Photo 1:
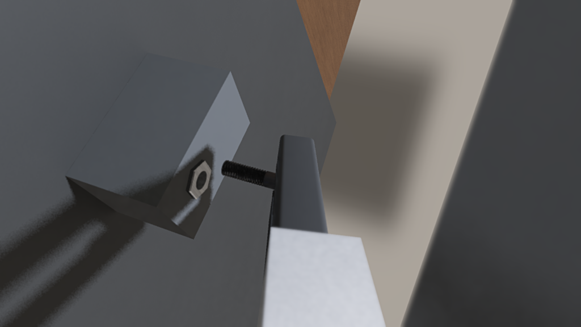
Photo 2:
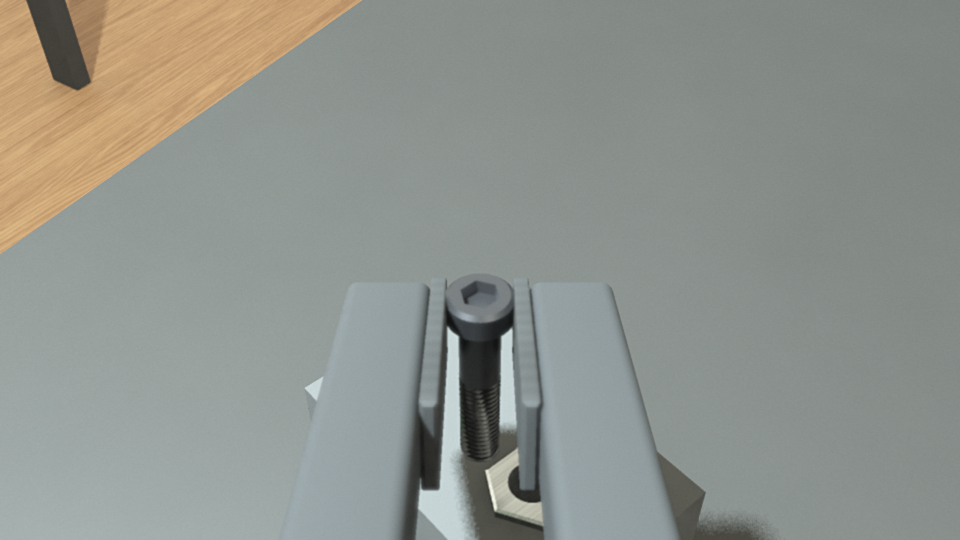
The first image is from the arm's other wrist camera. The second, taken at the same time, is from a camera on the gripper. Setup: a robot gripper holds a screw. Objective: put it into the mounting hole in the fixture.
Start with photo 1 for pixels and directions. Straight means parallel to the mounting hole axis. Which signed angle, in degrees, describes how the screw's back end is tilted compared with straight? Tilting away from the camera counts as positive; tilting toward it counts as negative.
+2.2°

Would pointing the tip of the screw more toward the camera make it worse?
Yes

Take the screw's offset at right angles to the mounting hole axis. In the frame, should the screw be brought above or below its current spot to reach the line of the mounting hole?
Below

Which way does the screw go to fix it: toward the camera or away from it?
Away from the camera, 4.1 mm.

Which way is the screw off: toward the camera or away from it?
Toward the camera, 4.1 mm.
